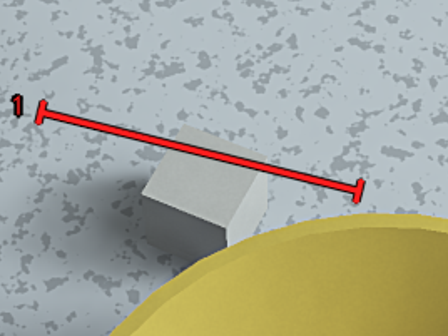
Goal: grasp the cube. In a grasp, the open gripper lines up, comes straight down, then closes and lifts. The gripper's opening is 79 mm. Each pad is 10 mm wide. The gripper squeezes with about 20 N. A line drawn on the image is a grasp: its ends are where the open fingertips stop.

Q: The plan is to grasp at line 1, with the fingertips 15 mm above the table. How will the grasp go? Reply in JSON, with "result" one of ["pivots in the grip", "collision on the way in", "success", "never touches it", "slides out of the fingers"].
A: {"result": "success"}
